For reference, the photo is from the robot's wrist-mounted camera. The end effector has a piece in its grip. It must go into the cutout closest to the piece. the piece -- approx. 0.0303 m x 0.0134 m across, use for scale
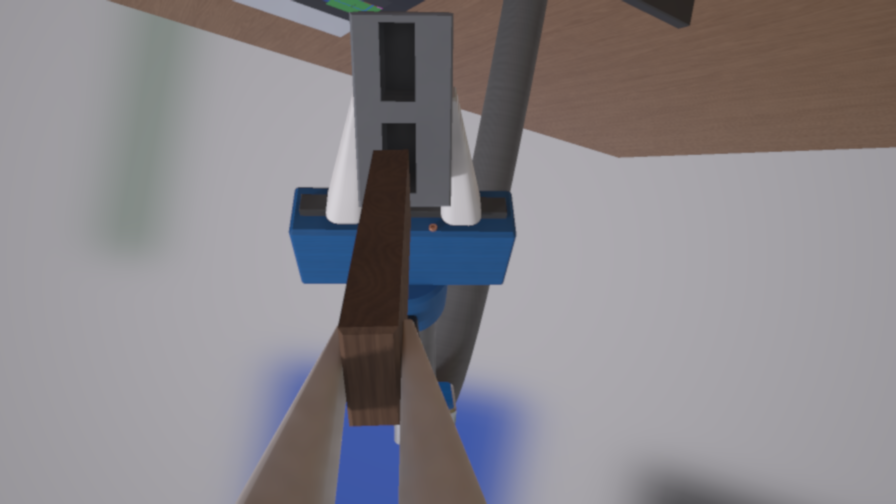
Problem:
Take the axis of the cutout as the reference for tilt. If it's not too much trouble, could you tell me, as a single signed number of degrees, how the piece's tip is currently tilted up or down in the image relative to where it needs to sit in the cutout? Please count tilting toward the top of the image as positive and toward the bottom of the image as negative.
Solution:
+8°
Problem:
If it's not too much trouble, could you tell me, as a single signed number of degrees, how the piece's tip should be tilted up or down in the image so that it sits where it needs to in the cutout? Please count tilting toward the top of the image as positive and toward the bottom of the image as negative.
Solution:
-8°
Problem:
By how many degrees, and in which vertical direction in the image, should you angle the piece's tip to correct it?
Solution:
8° down
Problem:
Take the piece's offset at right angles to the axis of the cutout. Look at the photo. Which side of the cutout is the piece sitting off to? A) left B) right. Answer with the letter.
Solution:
A
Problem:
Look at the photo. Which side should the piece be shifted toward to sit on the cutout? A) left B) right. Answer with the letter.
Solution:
B
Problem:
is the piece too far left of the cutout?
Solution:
yes
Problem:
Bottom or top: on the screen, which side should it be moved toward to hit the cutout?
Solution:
top
